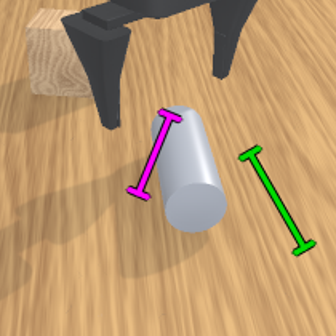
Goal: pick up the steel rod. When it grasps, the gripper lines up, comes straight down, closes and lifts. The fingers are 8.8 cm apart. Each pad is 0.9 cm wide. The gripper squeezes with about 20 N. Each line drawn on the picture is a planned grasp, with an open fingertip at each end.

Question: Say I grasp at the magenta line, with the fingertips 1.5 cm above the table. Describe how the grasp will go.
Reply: It slips out as the fingers close.
